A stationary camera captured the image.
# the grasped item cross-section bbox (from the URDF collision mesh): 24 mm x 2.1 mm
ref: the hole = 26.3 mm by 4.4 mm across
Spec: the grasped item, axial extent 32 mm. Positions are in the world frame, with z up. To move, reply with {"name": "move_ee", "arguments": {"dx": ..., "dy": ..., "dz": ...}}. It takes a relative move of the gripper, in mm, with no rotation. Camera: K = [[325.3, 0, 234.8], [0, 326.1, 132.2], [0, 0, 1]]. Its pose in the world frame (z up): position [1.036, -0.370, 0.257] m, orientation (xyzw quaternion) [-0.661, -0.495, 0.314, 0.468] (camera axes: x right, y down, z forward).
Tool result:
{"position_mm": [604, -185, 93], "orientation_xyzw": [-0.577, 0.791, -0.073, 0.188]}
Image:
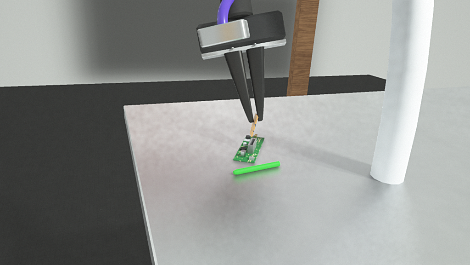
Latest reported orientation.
[-0.577, 0.791, -0.073, 0.188]
